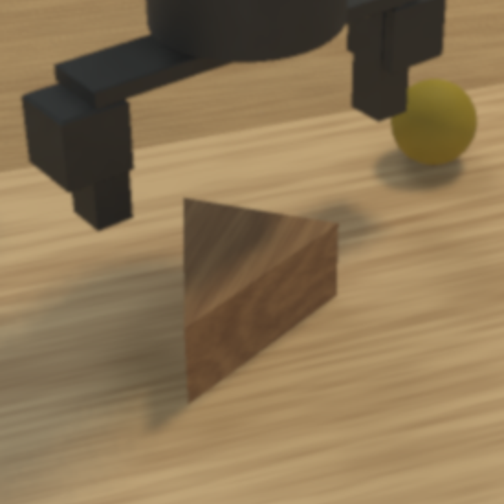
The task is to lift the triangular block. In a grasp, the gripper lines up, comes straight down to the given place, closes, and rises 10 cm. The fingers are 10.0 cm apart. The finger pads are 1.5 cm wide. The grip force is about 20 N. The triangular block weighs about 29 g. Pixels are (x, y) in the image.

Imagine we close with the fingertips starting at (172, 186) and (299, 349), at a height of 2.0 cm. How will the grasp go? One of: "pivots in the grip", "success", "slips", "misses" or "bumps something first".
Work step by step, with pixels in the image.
Way in: clear.
The fingers overlap it by 0.8 cm from their tips.
Width at the pads: 5.5 cm
Once gripped, the pads press on it about 15° from head-on.
Weight: about 29 g
Center of mass: (237, 283), 0.7 cm horizontally from the middle of where it's gripped
The pads can hold that.
Answer: success
